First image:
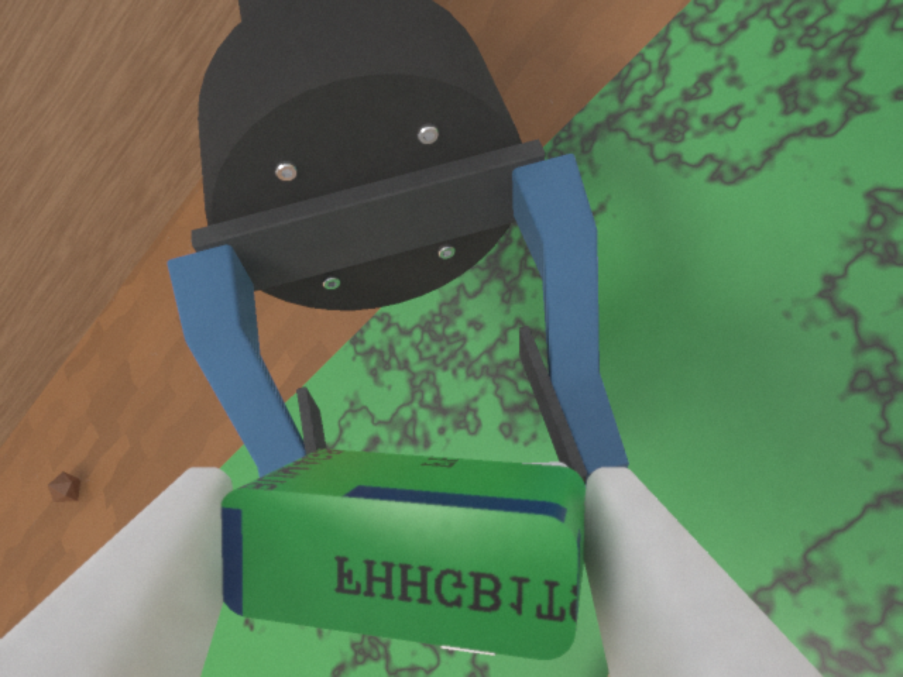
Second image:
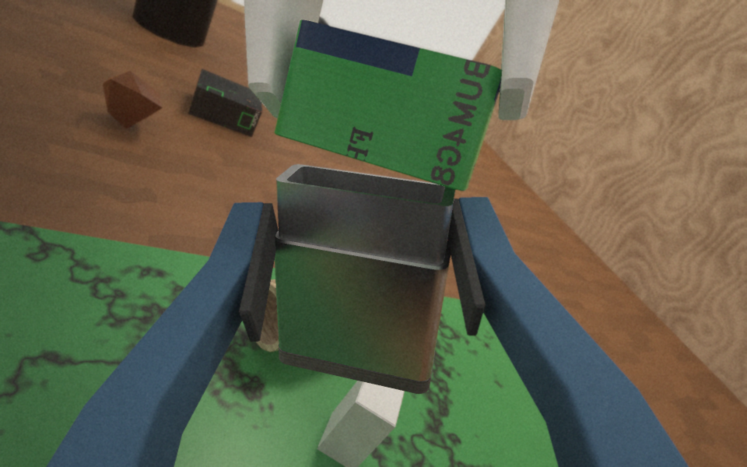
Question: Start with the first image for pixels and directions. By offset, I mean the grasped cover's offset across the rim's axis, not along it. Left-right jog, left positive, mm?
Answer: -1 mm
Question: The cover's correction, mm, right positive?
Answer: 1 mm
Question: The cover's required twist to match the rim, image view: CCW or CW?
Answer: CCW
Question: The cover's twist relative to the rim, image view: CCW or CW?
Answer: CW
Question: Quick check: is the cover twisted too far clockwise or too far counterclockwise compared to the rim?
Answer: clockwise
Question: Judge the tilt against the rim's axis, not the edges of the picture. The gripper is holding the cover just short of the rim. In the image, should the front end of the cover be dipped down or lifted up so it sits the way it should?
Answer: down
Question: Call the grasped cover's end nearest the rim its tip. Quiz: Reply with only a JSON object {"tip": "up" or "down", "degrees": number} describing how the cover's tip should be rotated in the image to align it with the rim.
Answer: {"tip": "down", "degrees": 18}
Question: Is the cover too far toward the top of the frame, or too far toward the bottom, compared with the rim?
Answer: Too far toward the bottom
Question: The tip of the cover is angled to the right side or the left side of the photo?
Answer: It is angled to the right side.
